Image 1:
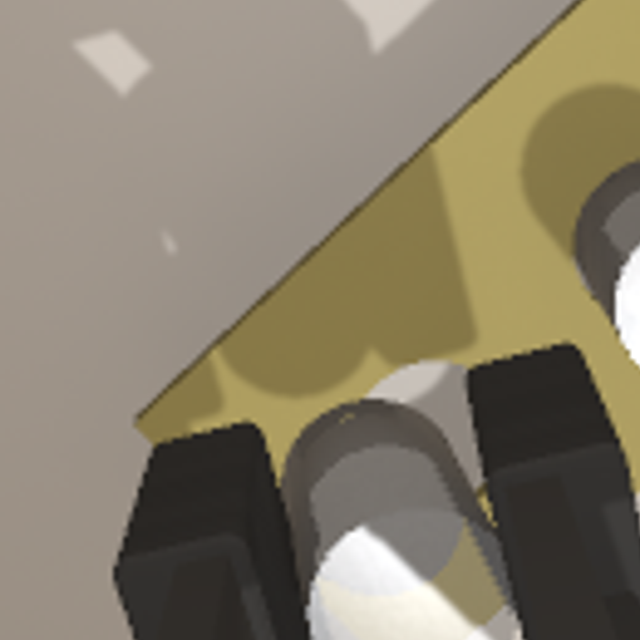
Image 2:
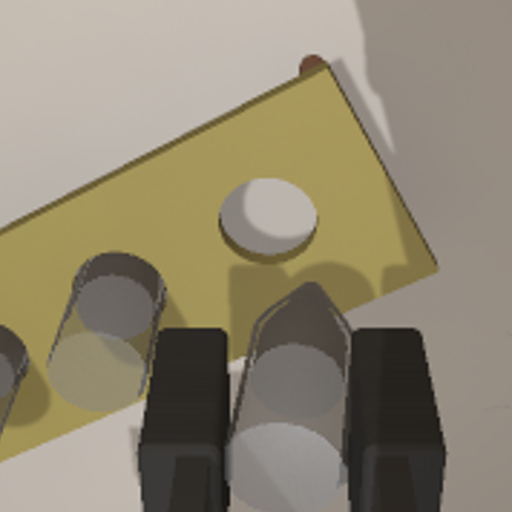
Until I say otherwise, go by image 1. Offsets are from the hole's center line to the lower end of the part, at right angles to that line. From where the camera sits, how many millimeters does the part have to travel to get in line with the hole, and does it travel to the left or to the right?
8.8 mm, to the right

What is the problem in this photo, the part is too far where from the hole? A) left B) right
A

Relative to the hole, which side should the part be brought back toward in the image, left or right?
Right

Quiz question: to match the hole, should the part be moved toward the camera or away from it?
Away from it

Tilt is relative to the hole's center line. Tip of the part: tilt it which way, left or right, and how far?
5° to the right

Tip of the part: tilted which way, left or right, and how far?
5° to the left
